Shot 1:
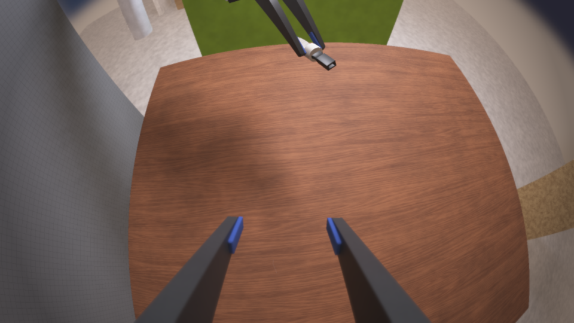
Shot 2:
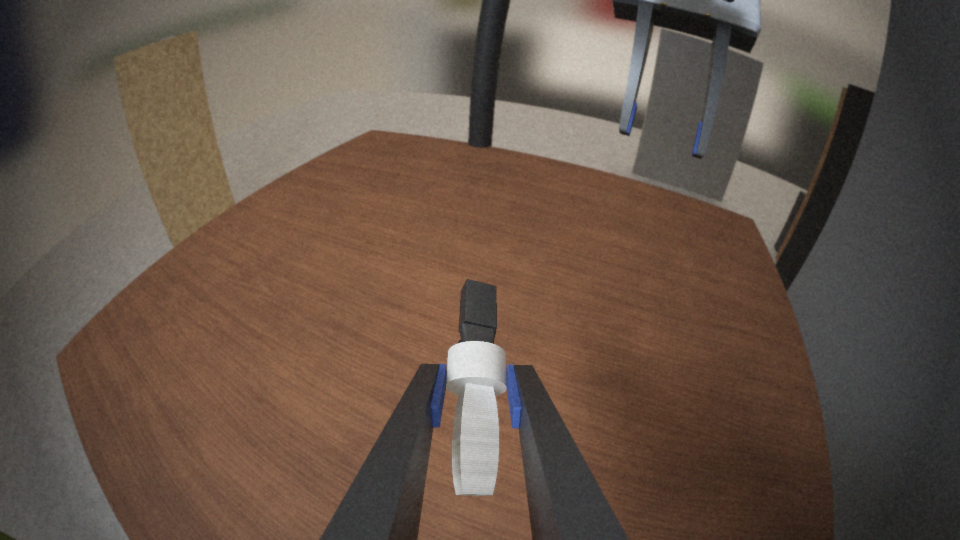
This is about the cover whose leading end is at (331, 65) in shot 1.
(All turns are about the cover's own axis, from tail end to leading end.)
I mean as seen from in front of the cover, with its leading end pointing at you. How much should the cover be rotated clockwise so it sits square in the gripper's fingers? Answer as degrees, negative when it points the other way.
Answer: 19
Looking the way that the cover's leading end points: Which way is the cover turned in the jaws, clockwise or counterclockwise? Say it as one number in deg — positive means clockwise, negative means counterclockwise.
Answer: 19
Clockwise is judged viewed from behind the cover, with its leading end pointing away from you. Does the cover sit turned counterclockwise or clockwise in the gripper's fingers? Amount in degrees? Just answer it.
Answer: 19 degrees clockwise
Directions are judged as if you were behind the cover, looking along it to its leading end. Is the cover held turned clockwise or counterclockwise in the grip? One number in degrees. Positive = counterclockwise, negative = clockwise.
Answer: -19
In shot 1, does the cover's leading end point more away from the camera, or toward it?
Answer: toward
